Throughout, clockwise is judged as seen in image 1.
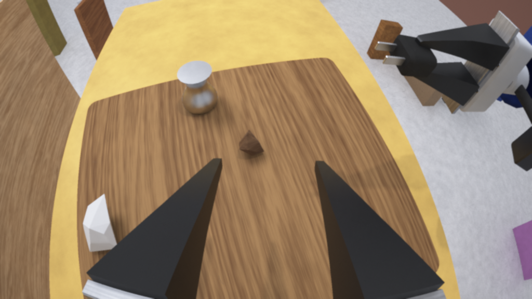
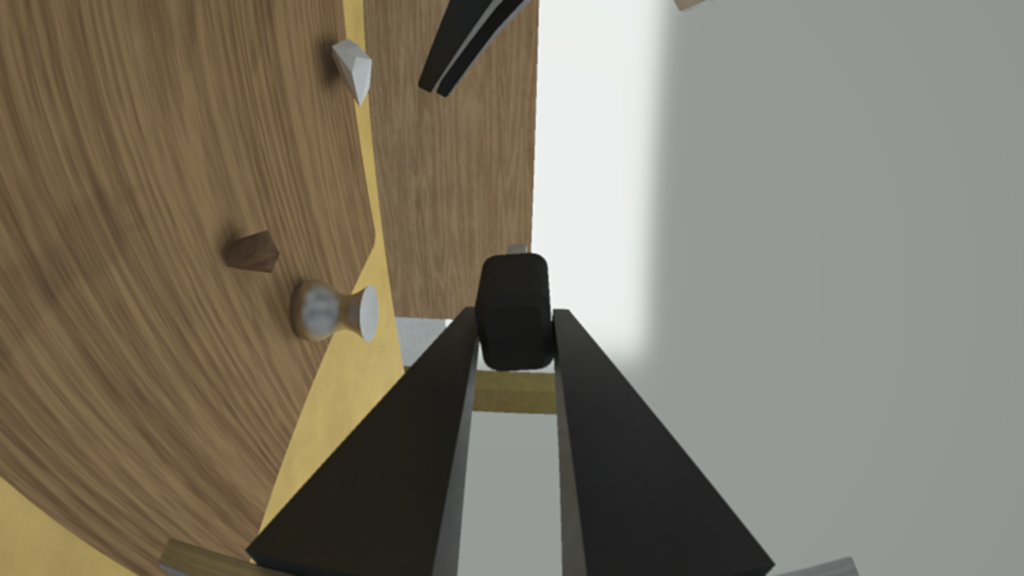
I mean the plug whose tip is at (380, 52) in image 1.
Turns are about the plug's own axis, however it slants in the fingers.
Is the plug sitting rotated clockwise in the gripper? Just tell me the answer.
yes
